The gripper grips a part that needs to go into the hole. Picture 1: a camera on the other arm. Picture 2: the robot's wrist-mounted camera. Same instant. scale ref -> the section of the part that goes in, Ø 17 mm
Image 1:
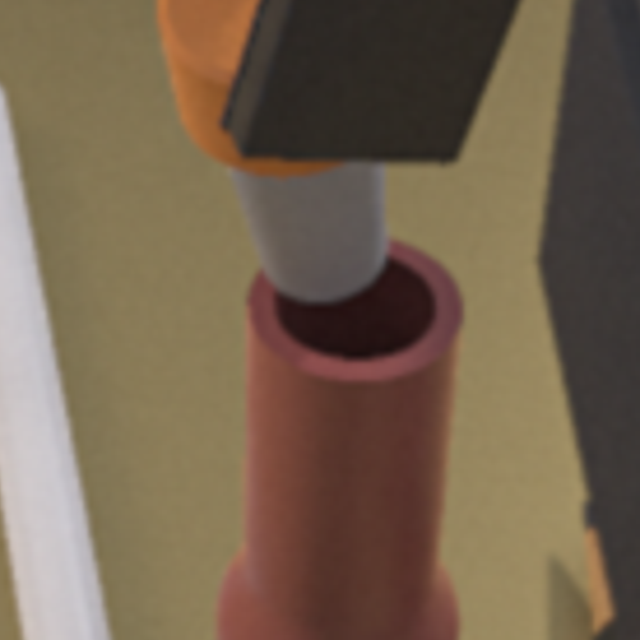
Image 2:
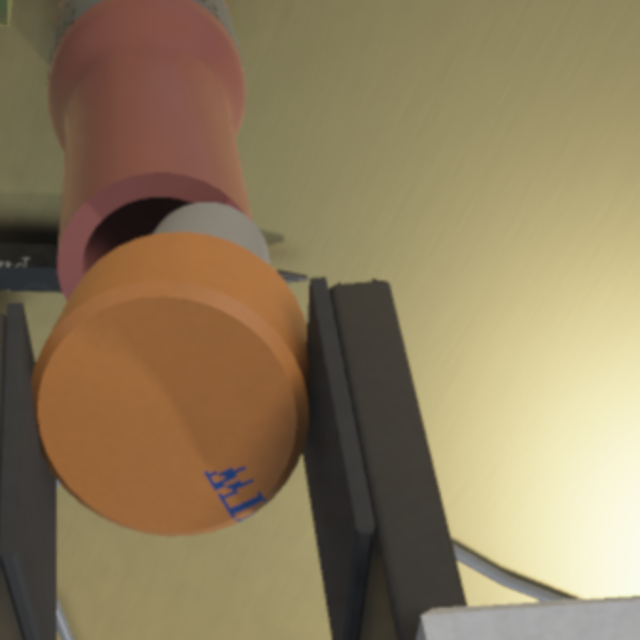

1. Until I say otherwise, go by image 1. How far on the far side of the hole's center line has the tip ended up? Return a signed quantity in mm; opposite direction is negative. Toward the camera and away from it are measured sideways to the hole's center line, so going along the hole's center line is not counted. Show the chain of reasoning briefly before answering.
Image 1: tip at [323, 250], hole at [354, 304]
Image 2: tip at [207, 262], hole at [158, 266]
Let g be the gap along the axis, d the offset away from image 1's camera, and s the offset to the right in image 1
s ≈ -3.7 mm
In image 1 it looks 5.8 mm out along the axis: 0.73 g + 0.69 d + 0.01 s = 5.8
In image 2 it looks 5.7 mm across the axis (right is positive): 0.95 d - 0.32 s = 5.7
Solving: g = 3.5 mm, d = 4.8 mm
So: 4.8

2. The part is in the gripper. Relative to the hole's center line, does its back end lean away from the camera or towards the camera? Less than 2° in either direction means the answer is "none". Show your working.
If it were straight, the part would be seen about 48° from end-on
It's seen about 37° from end-on
Its back end leans 48 - 37 = 11° towards the camera, so its tip points away from the camera
So: Towards
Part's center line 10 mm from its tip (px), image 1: [313, 194]
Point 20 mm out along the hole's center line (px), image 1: [362, 166]
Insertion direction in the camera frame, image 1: [0.06, 0.73, 0.68]
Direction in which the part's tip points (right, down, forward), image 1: [0.22, 0.59, 0.78]
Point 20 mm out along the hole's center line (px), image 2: [164, 358]
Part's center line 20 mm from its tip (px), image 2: [190, 324]
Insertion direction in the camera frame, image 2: [0.00, -0.60, 0.80]
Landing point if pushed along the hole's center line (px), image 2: [205, 247]
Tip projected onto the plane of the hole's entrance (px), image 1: [322, 273]
